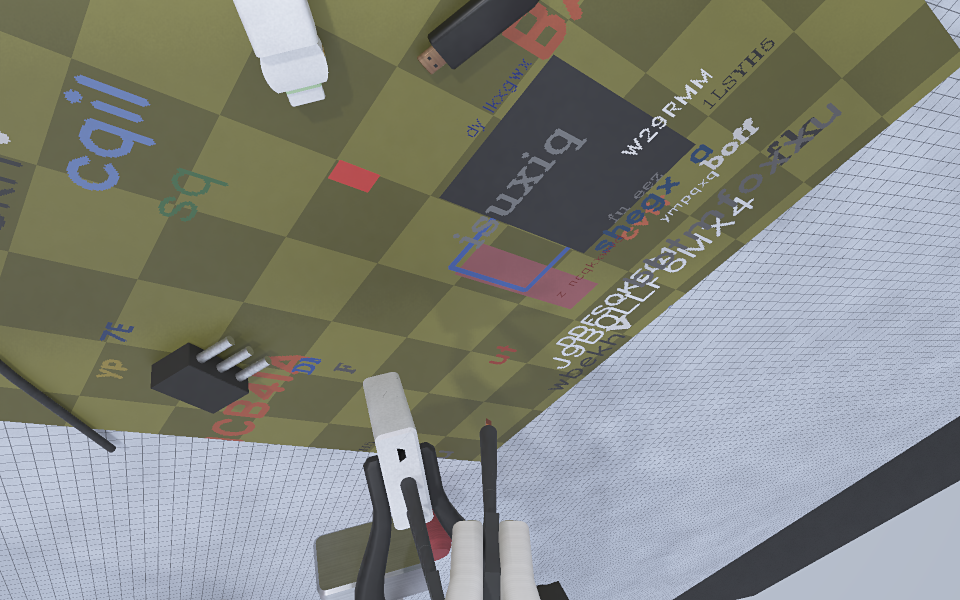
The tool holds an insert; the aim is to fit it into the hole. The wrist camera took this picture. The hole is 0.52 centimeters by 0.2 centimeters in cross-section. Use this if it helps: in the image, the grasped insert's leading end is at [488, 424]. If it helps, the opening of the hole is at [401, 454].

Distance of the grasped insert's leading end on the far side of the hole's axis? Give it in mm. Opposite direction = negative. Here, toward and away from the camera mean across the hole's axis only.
-5
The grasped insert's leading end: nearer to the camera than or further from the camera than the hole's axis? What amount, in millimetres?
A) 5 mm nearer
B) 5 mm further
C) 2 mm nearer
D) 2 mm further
A
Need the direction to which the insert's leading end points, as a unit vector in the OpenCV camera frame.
[0.00, -0.35, 0.94]
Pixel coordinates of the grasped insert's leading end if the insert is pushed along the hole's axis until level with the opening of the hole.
[481, 410]
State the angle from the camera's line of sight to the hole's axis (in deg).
37°
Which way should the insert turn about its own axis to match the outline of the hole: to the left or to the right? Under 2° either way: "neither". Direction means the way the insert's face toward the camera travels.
Left
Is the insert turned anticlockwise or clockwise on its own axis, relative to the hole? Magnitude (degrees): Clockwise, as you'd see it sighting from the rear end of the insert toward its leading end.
Clockwise, 12°
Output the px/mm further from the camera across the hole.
2.6
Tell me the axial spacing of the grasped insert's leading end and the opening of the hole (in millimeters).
8 mm
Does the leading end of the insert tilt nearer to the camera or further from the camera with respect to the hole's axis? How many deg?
Further, 7°
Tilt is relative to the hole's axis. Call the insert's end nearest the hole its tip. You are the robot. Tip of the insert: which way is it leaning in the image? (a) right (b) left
a
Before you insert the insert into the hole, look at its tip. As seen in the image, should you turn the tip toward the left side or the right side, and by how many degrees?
The left side, 14 degrees
